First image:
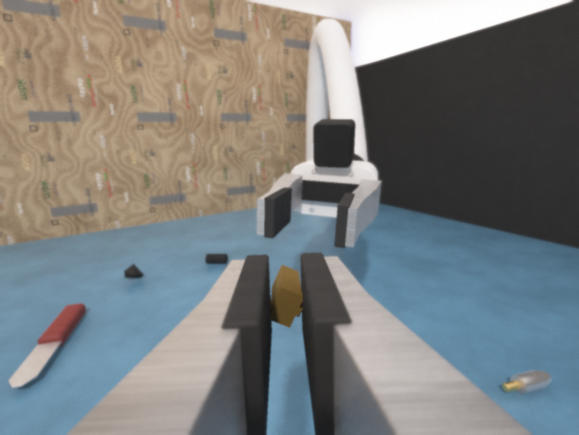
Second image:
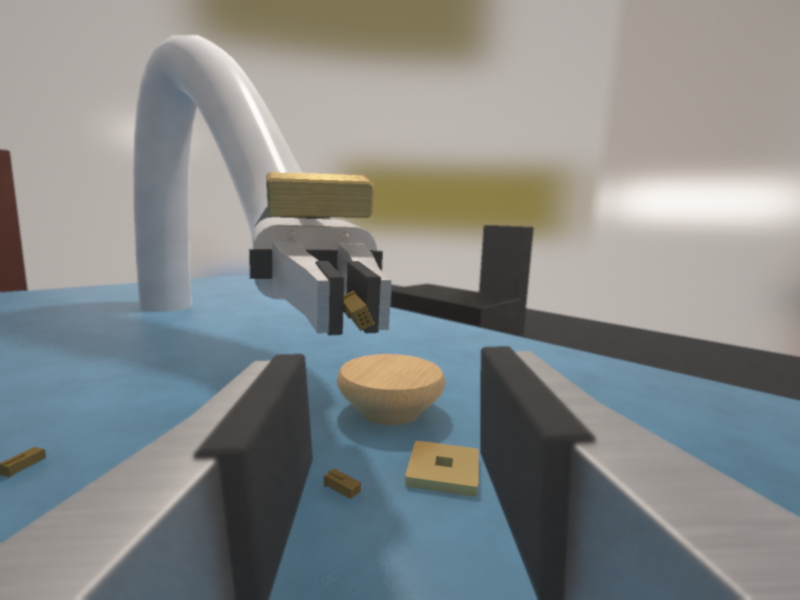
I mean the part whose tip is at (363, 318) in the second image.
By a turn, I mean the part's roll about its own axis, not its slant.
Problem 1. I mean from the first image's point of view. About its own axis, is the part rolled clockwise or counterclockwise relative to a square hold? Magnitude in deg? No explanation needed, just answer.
Clockwise, 25.2°
